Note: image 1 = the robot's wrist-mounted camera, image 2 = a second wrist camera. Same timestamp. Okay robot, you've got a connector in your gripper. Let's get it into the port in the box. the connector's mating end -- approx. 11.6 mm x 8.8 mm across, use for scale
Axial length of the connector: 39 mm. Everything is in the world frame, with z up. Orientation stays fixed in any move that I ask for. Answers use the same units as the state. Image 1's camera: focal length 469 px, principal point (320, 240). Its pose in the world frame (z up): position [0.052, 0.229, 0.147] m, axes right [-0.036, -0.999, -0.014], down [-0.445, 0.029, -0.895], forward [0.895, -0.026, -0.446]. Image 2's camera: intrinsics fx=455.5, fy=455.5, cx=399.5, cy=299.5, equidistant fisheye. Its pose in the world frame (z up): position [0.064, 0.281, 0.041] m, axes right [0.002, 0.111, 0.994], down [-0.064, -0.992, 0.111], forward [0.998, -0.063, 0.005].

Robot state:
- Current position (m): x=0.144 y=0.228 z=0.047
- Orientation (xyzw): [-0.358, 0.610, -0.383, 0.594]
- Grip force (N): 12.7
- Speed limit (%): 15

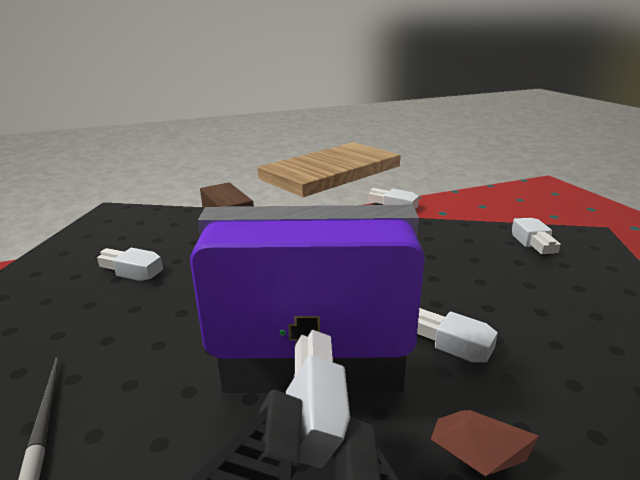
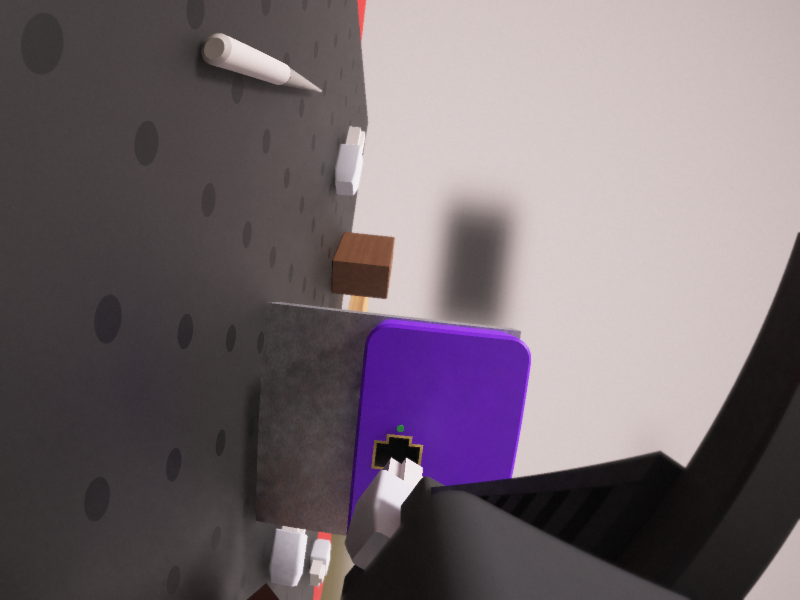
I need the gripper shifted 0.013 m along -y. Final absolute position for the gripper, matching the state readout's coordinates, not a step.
x=0.144 y=0.215 z=0.047
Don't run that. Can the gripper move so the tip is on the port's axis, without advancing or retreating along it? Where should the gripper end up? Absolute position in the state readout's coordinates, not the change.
x=0.144 y=0.230 z=0.045
